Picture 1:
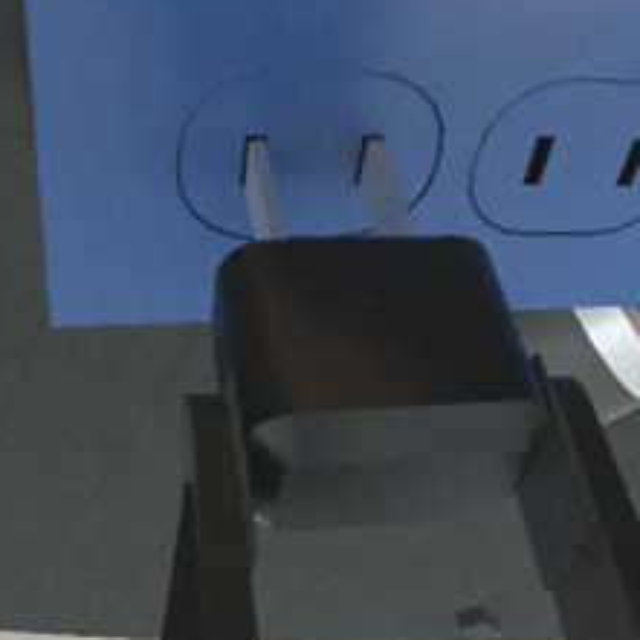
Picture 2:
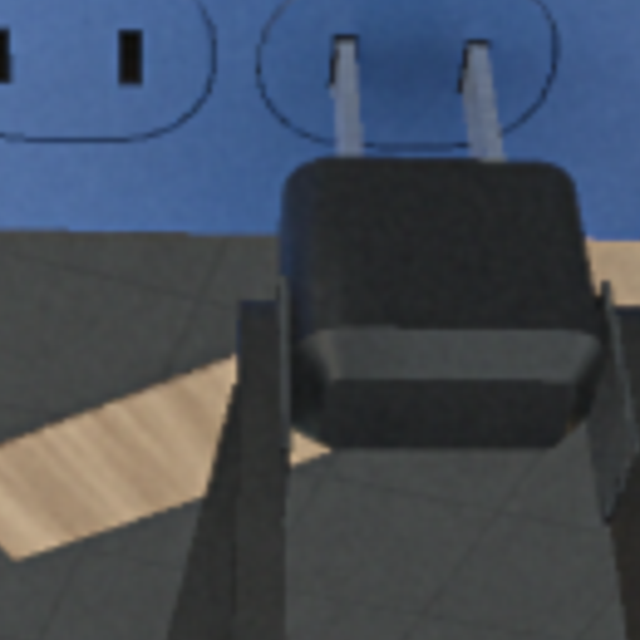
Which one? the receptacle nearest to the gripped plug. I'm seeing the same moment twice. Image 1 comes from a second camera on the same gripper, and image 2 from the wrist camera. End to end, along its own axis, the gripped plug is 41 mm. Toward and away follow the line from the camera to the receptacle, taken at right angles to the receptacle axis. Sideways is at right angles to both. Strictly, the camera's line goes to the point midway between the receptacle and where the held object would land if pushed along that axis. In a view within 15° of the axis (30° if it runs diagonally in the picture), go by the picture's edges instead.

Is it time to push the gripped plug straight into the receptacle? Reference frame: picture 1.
Yes. It's lined up and straight, so push it straight in.
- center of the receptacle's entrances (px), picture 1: [312, 160]
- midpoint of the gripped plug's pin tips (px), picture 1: [312, 161]
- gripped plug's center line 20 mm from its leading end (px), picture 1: [350, 298]
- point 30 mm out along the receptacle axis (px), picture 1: [372, 381]
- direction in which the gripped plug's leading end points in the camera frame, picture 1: [-0.04, -0.75, 0.66]
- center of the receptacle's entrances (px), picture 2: [408, 64]
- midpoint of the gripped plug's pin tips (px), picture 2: [408, 65]
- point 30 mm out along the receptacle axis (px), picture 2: [435, 306]
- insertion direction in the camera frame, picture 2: [0.01, -0.73, 0.68]
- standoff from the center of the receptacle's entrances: 0 mm
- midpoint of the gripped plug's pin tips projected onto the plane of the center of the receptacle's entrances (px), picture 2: [408, 64]
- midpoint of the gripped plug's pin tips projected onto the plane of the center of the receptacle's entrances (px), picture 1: [312, 160]
